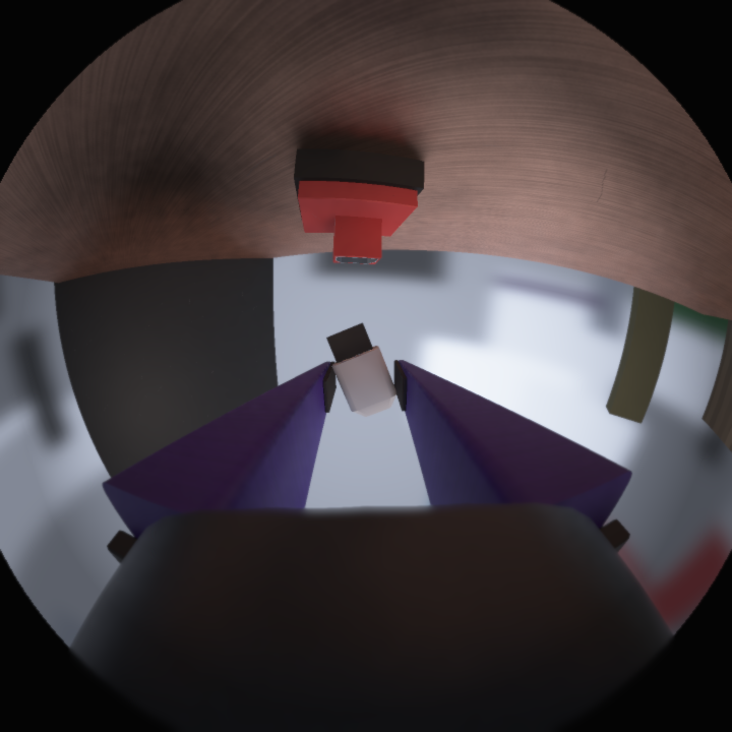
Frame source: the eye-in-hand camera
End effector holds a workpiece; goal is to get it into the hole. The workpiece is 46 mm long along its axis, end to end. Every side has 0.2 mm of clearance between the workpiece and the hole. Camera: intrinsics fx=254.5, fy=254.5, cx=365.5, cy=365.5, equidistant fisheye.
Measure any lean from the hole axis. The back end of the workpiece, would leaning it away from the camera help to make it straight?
Yes
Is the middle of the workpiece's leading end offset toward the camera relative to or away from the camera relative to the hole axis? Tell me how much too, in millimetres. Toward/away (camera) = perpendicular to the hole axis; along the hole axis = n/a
Hard to tell from this view: somewhere between 2 mm toward and 8 mm away. A closer look or another angle would help.
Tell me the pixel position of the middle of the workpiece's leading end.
[345, 329]
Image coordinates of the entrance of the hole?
[355, 260]
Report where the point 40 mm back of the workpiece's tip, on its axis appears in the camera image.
[373, 399]
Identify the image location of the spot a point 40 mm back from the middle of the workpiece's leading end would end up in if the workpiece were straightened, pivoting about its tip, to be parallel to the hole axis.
[344, 404]
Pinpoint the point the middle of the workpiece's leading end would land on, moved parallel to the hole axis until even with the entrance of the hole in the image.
[346, 260]
